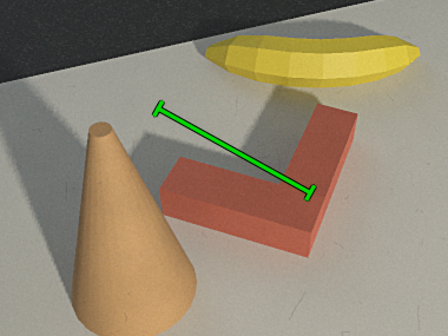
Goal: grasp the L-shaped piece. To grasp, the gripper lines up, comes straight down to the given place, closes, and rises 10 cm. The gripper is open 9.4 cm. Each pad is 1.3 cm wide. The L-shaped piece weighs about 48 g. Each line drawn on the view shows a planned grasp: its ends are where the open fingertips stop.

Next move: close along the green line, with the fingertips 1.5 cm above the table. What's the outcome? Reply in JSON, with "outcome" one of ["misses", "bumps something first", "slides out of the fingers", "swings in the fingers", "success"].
{"outcome": "bumps something first"}
